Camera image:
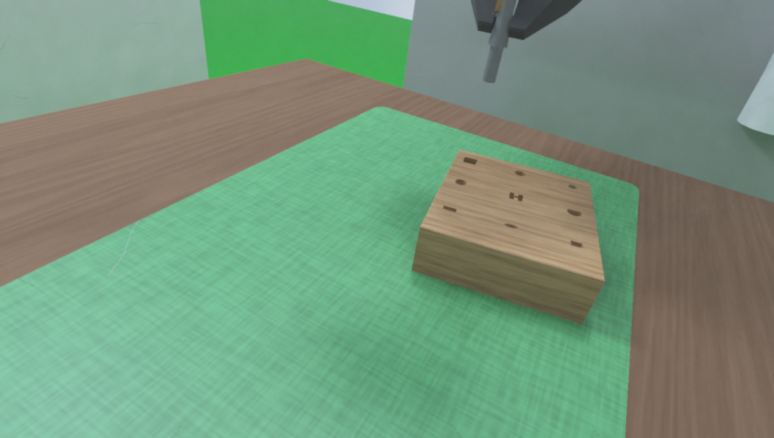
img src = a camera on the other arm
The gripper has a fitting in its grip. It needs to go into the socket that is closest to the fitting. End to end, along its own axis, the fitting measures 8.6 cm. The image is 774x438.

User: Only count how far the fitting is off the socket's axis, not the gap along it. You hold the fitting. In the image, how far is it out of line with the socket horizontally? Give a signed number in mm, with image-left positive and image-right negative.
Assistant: -1 mm

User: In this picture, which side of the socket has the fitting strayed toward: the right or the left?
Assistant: It has strayed toward the right.

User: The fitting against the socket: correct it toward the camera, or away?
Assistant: away

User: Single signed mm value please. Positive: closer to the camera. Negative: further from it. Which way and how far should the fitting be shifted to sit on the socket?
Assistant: -8

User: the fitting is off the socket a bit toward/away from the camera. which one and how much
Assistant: toward, 8 mm
